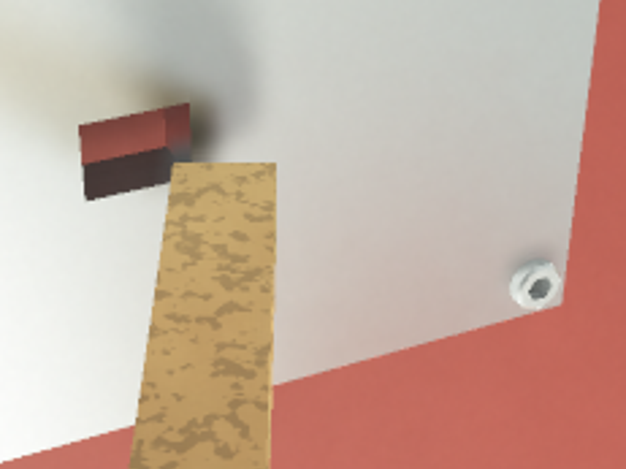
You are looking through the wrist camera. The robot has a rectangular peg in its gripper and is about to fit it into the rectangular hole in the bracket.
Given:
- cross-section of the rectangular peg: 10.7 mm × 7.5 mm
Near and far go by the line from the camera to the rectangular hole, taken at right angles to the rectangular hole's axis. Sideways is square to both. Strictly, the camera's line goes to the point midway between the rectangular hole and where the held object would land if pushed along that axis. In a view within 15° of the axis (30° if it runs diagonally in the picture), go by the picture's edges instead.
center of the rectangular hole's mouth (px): (137,152)
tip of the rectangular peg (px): (225,193)
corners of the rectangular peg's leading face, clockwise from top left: (173,161), (276,161), (276,224), (177,224)
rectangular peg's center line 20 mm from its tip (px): (217,294)
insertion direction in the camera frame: [-0.43, -0.54, 0.72]
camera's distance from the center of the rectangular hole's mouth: 16.6 cm
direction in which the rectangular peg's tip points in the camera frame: [0.00, -0.58, 0.82]
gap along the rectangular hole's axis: 6 mm
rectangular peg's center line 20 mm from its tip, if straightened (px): (307,288)
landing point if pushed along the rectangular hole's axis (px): (205,169)
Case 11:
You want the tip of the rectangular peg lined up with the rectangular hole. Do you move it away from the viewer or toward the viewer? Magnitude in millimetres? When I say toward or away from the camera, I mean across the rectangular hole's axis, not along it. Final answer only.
toward, 7 mm
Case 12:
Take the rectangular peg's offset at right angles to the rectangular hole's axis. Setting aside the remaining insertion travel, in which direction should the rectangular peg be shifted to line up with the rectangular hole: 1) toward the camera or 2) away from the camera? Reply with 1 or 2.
1
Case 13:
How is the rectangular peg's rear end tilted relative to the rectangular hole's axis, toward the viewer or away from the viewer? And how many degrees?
toward, 15.4 deg
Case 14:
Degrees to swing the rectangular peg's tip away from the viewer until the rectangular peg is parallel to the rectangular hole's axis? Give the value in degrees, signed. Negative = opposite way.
-15.4
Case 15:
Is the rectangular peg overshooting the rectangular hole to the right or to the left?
right
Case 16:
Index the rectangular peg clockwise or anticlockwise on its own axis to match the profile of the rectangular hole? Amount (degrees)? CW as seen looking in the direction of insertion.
0.0 deg
